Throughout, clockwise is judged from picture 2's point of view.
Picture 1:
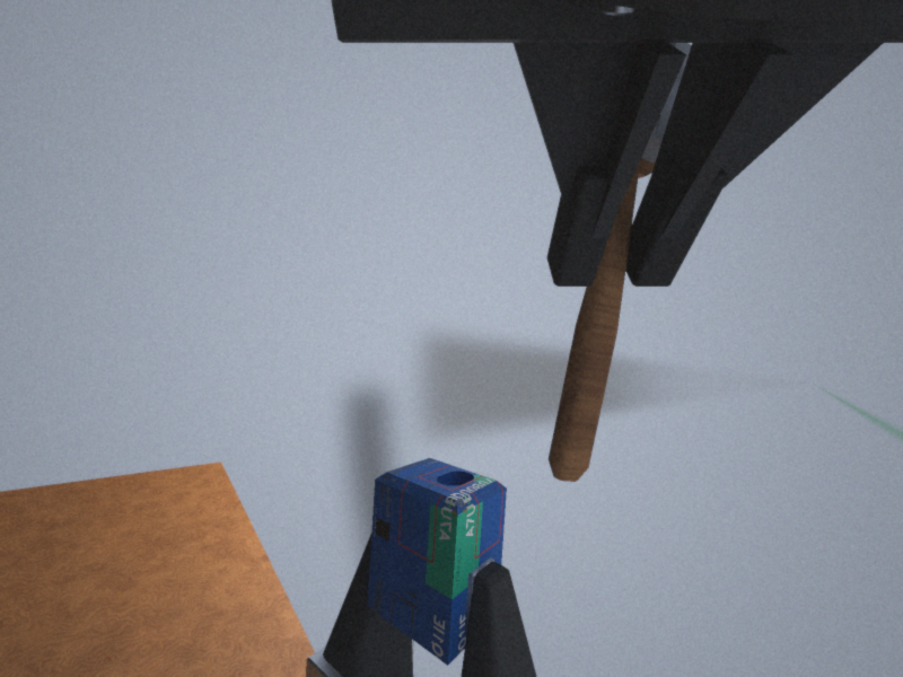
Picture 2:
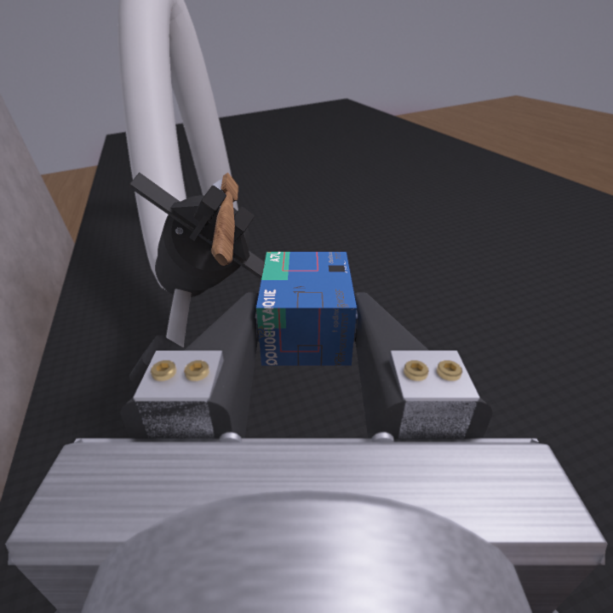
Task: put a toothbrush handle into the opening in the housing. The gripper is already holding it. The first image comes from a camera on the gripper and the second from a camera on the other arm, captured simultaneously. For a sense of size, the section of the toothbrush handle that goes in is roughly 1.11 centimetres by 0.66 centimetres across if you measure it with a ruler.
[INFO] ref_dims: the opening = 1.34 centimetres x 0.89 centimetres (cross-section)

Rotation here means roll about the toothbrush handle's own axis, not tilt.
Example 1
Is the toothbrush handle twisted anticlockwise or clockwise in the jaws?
clockwise
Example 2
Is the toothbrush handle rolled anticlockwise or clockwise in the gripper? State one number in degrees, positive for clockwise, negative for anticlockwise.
20.9
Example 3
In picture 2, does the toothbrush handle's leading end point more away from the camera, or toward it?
toward
